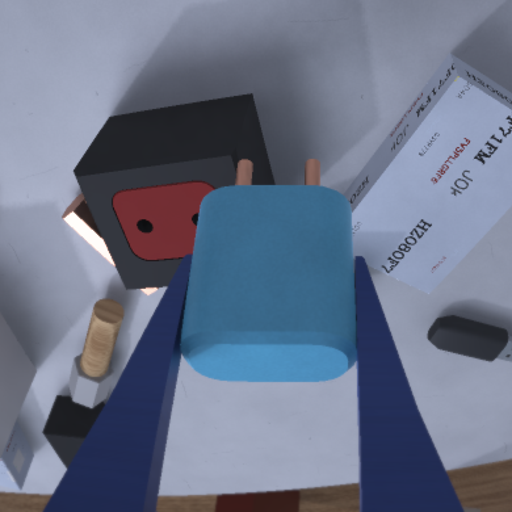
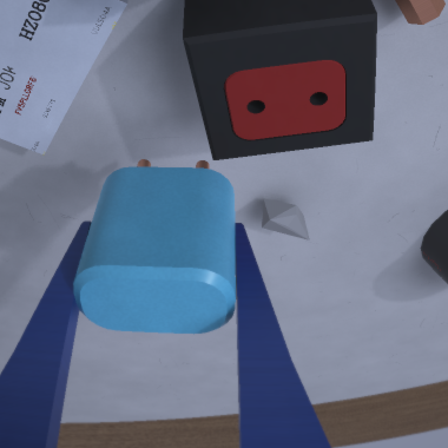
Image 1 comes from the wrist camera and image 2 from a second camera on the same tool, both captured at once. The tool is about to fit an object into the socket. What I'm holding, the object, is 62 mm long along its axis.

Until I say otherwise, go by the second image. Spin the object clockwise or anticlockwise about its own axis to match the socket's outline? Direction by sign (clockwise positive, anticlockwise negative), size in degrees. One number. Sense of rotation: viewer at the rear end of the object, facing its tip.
-10

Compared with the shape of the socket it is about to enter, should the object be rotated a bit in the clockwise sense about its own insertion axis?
No

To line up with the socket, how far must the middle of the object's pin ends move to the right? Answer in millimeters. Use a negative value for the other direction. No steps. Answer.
+36.3

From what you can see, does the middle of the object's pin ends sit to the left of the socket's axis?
yes

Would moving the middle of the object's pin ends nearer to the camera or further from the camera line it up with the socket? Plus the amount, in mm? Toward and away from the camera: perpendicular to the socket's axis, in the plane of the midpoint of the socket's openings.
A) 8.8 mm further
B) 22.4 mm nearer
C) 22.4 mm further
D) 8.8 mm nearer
B

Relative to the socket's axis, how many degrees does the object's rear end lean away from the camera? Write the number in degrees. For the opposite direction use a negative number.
-14

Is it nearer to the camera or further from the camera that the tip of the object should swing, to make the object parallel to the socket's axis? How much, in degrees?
14° nearer

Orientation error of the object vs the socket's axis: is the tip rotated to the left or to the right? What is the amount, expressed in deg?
1° right

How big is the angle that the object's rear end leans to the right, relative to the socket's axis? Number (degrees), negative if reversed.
-1

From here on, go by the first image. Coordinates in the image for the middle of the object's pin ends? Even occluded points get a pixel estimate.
(279, 163)

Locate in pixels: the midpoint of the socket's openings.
(172, 223)

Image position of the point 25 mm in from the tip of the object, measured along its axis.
(274, 233)

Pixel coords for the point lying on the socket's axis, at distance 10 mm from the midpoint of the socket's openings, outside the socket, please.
(164, 243)

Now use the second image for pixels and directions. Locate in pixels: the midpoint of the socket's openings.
(287, 102)

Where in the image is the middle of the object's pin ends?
(173, 164)

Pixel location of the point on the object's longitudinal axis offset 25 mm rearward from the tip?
(166, 212)

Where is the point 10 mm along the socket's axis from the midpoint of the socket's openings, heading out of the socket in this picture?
(291, 126)

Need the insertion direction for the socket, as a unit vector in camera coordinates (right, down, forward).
[-0.02, -0.72, 0.69]

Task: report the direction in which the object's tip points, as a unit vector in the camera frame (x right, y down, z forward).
[0.01, -0.53, 0.85]

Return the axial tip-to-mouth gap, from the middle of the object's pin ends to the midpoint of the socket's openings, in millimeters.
2.4

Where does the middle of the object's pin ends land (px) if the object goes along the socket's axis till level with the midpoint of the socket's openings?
(173, 158)

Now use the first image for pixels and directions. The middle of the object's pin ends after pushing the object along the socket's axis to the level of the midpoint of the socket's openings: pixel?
(279, 158)
